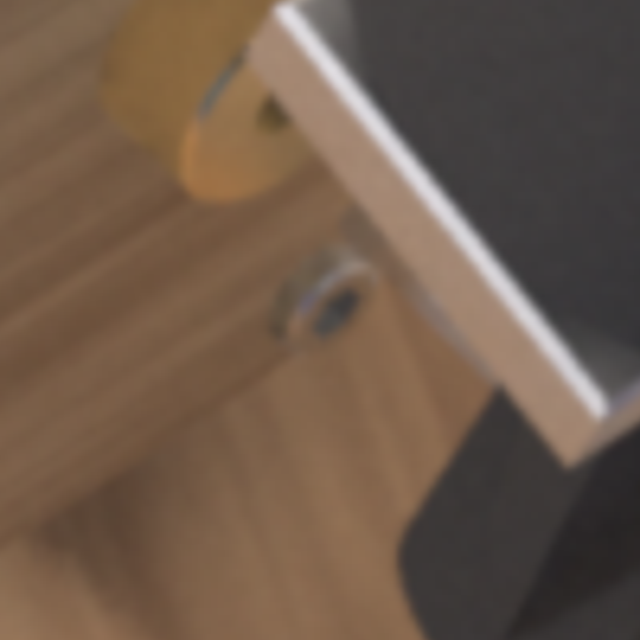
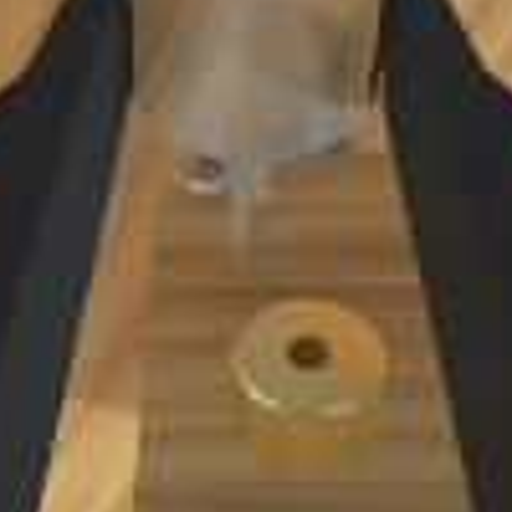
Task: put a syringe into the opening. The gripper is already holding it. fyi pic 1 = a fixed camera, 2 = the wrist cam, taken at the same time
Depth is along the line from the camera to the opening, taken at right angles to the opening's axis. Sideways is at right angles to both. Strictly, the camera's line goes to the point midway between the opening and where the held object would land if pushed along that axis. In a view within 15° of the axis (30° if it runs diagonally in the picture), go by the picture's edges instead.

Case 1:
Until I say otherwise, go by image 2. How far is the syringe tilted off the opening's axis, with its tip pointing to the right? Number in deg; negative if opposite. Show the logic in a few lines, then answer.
Tip at (249, 246)
20 mm back along its center line: (254, 84)
If it were straight, that would be at (249, 83)
The difference has a component of 4.1 px to the right
At about 11.22 px/mm, that's 4.1 / 11.22 = 0.4 mm
Its back end leans asin(0.4 / 20) = 1° that way, so its tip points to the left
=> -1
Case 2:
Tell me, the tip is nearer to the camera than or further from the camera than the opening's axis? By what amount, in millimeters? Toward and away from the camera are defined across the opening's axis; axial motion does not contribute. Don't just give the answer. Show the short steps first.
Image 2: tip at (249, 246), opening at (308, 353)
Image 1: tip at (358, 213), opening at (283, 105)
Let g be the gap along the axis, d the offset away from image 2's camera, and s the offset to the right in image 2
s ≈ -5.8 mm
In image 2 it looks 9.6 mm out along the axis: 0.67 g + 0.75 d + 0.02 s = 9.6
In image 1 it looks 7.0 mm out along the axis: 0.88 g + 0.4 d - 0.24 s = 7.0
Solving: g = 0.8 mm, d = 12.2 mm
=> Further, 12.2 mm
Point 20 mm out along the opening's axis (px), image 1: (534, 334)
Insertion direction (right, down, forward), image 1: [-0.59, -0.57, 0.58]
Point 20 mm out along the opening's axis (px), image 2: (315, 186)
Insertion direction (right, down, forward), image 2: [-0.01, 0.83, 0.55]
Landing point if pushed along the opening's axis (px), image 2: (249, 251)
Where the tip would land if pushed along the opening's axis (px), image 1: (350, 206)
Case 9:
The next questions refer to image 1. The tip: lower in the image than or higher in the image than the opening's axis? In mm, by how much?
Lower, 1.6 mm
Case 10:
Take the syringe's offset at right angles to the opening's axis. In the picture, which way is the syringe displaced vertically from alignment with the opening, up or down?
Down
